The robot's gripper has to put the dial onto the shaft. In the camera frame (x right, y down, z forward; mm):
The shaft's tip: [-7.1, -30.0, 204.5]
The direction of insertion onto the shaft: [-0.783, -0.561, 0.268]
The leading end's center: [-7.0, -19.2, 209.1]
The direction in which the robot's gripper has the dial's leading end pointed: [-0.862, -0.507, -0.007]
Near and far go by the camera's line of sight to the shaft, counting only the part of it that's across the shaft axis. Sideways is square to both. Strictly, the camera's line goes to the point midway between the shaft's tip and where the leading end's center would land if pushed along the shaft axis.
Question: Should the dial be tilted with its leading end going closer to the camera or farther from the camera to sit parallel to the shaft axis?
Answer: farther

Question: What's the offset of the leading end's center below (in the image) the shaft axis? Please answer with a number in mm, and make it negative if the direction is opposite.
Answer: 9.2

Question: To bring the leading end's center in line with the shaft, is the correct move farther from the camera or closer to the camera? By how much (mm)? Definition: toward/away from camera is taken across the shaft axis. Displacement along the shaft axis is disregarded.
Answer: 5.4 mm closer
